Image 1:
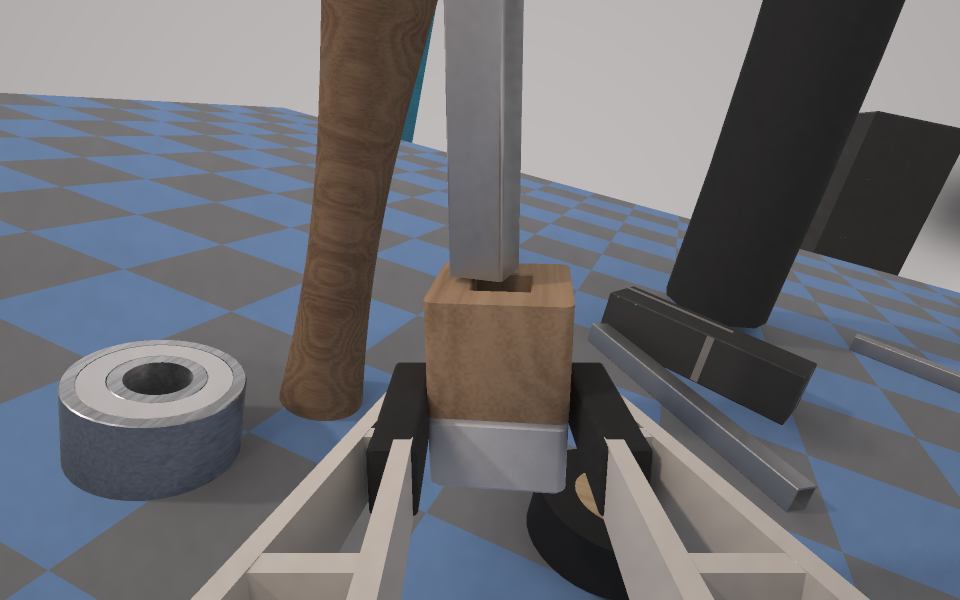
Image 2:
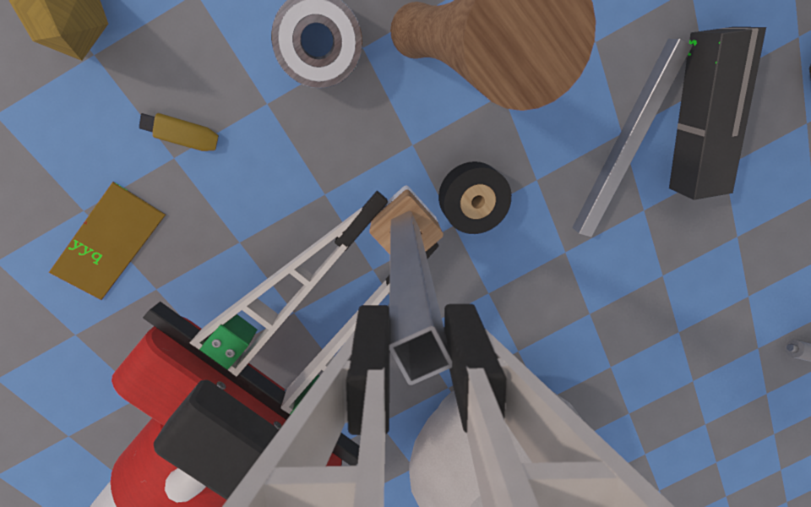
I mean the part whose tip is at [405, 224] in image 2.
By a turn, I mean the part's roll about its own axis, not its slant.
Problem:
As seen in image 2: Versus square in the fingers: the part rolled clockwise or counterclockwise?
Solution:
Counterclockwise

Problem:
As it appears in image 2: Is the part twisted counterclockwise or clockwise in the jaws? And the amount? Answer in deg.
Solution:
25 deg counterclockwise
